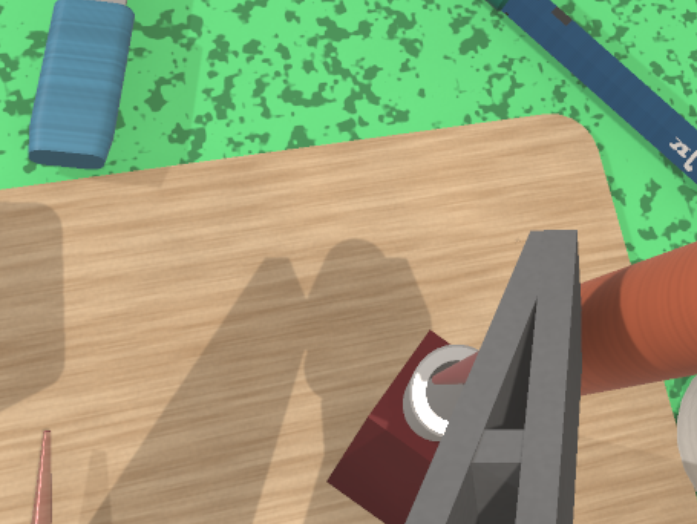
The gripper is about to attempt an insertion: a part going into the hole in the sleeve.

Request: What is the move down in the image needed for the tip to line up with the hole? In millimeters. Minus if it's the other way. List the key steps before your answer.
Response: Tip at (436, 379), hole at (455, 390)
Gap along the axis ≈ 7.5 mm
Pushed straight in, it lands at (434, 382)
Its miss has a component of 8.6 px up in the image
Scale that way ≈ 7.35 px/mm
Offset = 8.6 / 7.35 = 1.2 mm
=> 1.2
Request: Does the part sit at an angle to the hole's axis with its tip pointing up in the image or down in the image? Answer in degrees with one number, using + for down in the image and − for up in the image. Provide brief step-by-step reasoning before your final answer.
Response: Tip at (436, 379)
50 mm back along its center line: (566, 344)
If it were straight, that would be at (455, 357)
The difference has a component of 15.3 px up in the image
At about 9.66 px/mm, that's 15.3 / 9.66 = 1.6 mm
Its tail end leans asin(1.6 / 50) = 2° that way, so its tip points down in the image
=> 2
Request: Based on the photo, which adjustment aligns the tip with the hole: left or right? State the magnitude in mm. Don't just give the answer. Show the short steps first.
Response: Tip at (436, 379), hole at (455, 390)
Gap along the axis ≈ 7.5 mm
Pushed straight in, it lands at (434, 382)
Its miss has a component of 21.7 px left
Scale that way ≈ 7.17 px/mm
Offset = 21.7 / 7.17 = 3.0 mm
=> 3.0 mm right
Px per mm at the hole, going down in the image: 7.4
